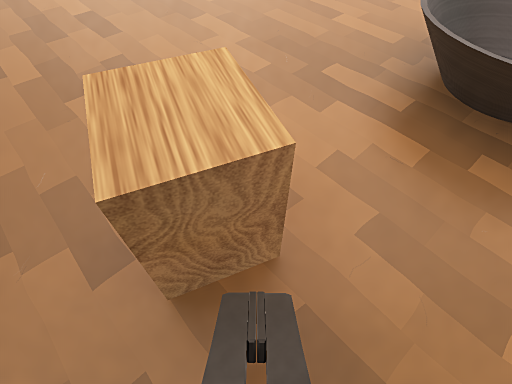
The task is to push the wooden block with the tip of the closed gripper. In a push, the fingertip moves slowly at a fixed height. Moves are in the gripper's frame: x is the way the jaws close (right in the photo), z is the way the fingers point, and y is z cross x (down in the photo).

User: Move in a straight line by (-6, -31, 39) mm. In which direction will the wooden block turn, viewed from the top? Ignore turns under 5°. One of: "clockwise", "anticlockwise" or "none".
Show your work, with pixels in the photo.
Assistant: The push goes from (256, 300) to (240, 162).
In the photo, it goes mostly up.
The center of mass is at (195, 179).
The push's line passes right of the center of mass.
Pushing up, right of the center of mass, turns it counterclockwise.
Answer: anticlockwise

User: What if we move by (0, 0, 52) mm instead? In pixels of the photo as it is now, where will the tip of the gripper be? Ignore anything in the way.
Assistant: (257, 228)
